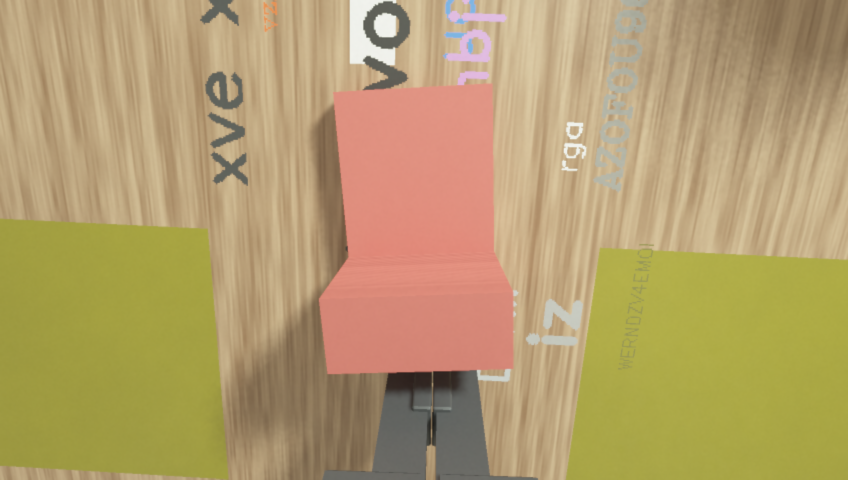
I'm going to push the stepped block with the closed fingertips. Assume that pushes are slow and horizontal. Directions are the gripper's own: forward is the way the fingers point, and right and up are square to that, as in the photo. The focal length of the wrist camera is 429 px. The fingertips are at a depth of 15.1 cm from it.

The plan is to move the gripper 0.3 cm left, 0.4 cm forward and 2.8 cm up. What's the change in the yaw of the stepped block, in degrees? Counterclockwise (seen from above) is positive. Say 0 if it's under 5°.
0

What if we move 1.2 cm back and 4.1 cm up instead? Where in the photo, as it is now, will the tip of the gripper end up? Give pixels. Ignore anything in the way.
(434, 268)

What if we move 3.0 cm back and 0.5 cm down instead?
(430, 439)

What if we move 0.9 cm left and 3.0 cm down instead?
(407, 423)
